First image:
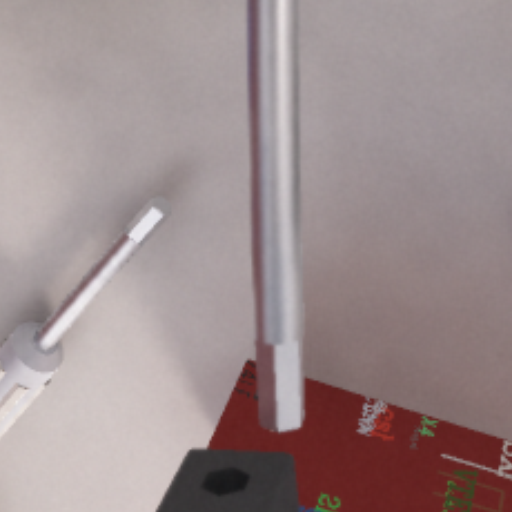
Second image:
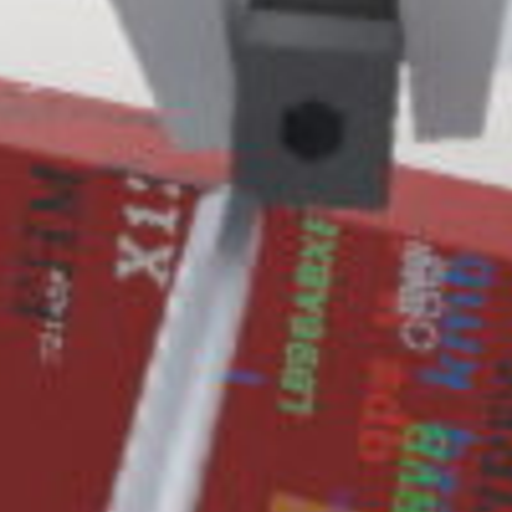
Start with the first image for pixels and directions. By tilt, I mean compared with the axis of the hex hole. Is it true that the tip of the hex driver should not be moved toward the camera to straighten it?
Yes
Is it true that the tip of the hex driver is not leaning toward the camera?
No
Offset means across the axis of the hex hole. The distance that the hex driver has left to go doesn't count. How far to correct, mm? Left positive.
6.7 mm
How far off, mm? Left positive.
-6.7 mm
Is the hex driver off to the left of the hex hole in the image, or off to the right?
It's off to the right.
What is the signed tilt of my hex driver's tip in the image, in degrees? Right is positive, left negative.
-4°
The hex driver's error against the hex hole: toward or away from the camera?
Away
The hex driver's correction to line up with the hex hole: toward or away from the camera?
Toward
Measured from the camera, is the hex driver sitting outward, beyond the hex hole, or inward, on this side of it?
Outward
